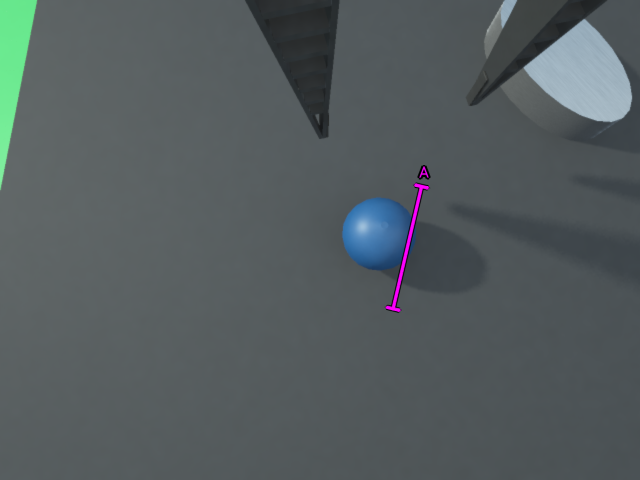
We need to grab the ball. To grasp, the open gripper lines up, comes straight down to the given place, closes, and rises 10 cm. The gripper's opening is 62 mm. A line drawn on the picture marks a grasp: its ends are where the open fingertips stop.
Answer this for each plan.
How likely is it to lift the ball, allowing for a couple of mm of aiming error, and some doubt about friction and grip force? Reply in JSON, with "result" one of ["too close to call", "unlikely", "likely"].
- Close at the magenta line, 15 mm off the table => {"result": "unlikely"}
